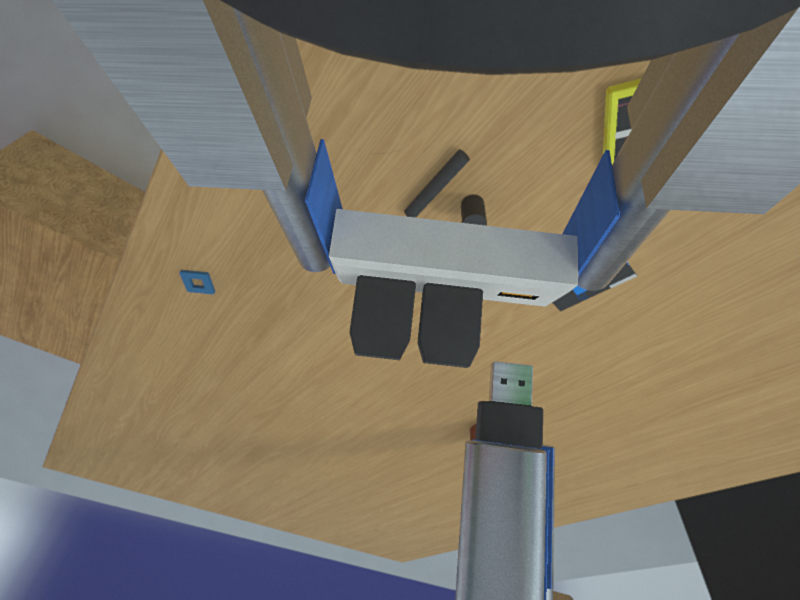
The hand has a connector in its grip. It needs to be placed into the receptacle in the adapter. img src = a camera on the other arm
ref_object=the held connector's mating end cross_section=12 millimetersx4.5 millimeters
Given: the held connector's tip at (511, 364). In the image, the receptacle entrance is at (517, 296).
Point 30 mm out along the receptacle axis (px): (513, 393)
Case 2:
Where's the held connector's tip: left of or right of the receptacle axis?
Left
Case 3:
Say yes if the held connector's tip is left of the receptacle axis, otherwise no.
Yes
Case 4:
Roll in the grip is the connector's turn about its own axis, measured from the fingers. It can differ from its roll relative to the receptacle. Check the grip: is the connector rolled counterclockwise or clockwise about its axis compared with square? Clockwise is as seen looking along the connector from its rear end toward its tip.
Clockwise
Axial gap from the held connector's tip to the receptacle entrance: 21.0 mm
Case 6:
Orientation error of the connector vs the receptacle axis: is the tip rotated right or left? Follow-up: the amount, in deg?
0°
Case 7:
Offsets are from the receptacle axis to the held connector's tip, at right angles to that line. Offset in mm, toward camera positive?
-2.9 mm
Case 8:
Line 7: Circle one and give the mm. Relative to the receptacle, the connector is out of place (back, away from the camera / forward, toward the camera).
Back, away from the camera, 2.9 mm
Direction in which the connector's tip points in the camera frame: [0.11, -0.96, 0.24]
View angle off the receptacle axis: 74°
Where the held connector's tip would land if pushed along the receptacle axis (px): (514, 298)
